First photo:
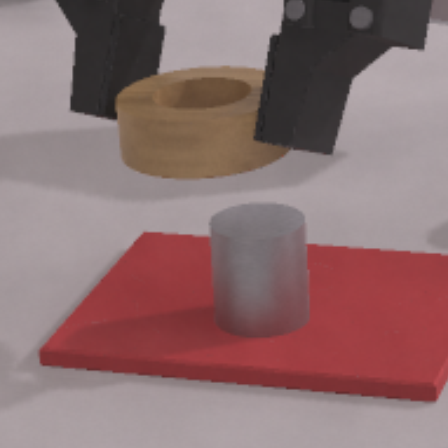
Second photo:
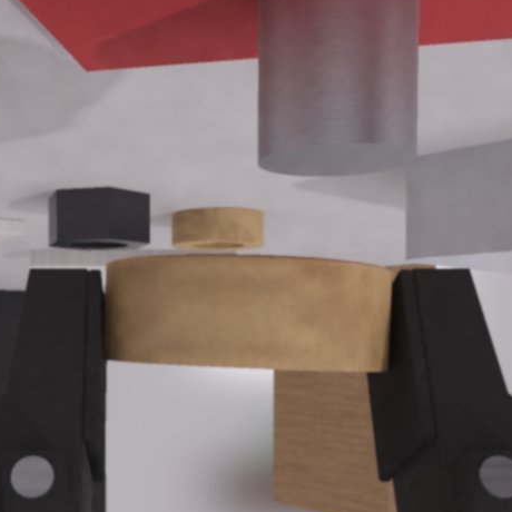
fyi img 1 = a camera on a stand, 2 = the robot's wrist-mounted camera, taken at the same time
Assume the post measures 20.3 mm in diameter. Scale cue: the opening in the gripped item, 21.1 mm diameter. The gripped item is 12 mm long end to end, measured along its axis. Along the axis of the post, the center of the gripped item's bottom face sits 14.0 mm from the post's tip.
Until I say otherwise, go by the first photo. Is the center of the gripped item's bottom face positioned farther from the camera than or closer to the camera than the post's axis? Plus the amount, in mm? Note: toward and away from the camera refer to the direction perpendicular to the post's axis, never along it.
Farther, 6.4 mm
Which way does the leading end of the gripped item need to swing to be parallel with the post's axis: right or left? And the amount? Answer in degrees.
Left, 2°
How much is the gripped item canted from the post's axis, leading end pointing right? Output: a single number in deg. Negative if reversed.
+2
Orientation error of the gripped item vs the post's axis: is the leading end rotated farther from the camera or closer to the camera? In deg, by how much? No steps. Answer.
Closer, 1°
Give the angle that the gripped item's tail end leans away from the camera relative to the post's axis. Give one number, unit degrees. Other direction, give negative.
+1
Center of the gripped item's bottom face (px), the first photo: (207, 149)
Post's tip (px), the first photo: (257, 220)
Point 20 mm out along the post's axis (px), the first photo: (252, 130)
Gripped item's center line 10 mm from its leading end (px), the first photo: (203, 104)
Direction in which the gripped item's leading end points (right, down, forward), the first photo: [0.08, 0.98, 0.17]
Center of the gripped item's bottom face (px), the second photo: (246, 269)
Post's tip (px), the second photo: (335, 161)
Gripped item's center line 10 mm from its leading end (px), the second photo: (242, 345)
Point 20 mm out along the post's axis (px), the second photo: (334, 314)
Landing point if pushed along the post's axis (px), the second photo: (246, 160)
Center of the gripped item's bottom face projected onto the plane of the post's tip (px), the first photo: (210, 211)
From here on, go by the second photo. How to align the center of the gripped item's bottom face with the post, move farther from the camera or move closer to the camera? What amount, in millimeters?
Farther, 2.3 mm
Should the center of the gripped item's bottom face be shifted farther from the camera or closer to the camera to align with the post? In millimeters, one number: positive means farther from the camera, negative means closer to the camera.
+2.3
